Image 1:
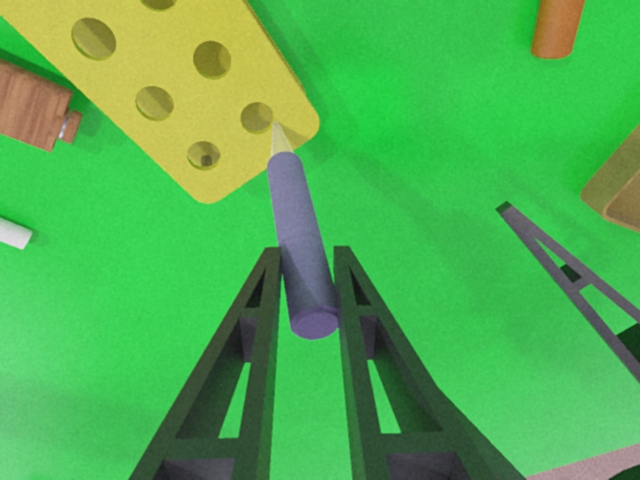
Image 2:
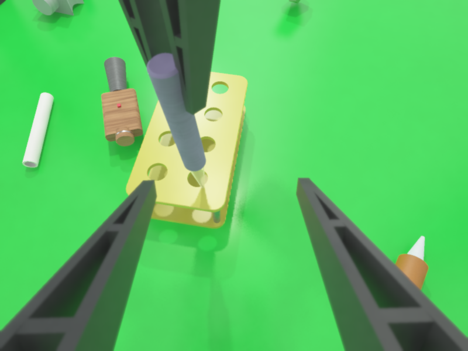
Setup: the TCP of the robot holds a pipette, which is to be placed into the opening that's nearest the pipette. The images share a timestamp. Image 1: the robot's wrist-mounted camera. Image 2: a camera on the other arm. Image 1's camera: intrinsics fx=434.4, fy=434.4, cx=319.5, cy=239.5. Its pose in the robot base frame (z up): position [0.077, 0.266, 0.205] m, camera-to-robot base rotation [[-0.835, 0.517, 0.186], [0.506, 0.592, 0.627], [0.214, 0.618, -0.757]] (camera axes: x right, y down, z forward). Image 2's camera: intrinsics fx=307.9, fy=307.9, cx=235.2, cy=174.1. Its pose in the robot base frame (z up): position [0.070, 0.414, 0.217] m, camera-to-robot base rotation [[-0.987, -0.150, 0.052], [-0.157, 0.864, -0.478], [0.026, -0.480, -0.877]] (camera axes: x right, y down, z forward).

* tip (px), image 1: (275, 123)
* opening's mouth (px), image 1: (257, 118)
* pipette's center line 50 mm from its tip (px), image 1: (292, 203)
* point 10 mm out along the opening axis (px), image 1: (260, 130)
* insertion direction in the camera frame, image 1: [-0.21, -0.62, 0.76]
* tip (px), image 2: (202, 186)
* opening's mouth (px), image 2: (197, 177)
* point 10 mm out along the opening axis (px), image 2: (196, 169)
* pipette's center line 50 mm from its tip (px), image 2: (187, 139)
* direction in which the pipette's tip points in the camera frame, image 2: [0.04, 0.47, 0.88]
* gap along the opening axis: 0 mm
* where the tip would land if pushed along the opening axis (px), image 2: (202, 187)
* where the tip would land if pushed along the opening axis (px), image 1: (275, 123)
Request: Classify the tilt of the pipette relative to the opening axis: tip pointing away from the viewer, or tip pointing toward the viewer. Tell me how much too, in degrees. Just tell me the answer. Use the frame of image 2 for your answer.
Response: 0 degrees
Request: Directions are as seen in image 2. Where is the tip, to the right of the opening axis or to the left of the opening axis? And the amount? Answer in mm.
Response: right, 2 mm
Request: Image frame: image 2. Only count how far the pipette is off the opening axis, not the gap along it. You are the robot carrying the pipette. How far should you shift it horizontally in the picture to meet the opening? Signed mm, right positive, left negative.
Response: -2 mm
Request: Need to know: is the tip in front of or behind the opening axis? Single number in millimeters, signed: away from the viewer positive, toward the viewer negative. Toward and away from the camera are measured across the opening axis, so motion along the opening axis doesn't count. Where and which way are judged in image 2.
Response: -7
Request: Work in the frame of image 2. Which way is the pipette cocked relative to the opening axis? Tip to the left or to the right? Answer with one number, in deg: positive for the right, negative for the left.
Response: 4
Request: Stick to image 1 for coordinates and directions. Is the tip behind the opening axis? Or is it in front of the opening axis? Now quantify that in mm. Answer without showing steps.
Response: behind, 4 mm
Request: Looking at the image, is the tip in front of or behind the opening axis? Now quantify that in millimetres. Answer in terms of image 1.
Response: behind, 4 mm
